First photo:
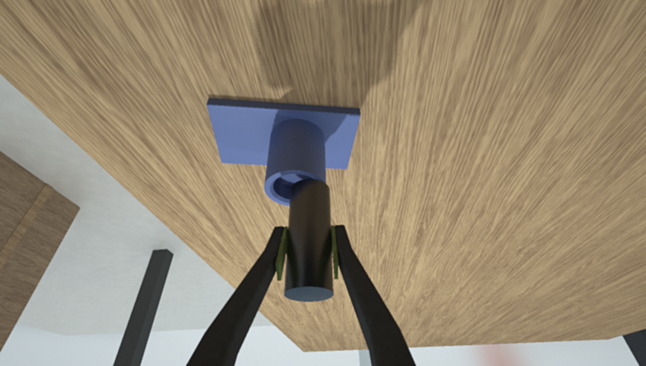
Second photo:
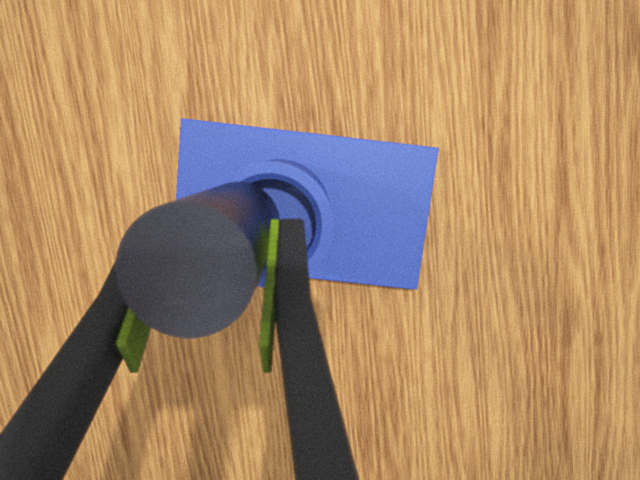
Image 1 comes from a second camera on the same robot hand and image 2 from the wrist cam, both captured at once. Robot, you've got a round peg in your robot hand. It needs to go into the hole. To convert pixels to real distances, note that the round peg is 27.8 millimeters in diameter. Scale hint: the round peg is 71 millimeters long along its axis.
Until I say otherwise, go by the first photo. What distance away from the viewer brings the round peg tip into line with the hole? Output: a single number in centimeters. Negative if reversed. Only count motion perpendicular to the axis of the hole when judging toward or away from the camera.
-0.03

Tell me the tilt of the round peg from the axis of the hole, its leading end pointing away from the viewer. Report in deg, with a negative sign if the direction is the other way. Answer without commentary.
0

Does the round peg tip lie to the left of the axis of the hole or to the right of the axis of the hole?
Right

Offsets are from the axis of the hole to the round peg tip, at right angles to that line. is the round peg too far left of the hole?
no
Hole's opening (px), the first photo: [295, 189]
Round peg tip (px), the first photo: [310, 190]
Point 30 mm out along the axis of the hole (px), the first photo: [293, 228]
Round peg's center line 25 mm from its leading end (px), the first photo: [309, 222]
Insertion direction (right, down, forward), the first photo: [-0.02, -0.79, 0.61]
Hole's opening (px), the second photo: [269, 226]
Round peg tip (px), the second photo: [239, 222]
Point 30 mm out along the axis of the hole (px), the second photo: [259, 241]
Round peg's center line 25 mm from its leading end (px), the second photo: [226, 234]
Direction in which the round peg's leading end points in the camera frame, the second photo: [-0.01, -0.18, 0.98]
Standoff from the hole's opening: 0.02 cm
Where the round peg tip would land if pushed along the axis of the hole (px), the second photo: [239, 222]
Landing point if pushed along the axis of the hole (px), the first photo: [310, 190]

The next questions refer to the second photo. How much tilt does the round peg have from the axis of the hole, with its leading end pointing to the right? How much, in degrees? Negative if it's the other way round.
0
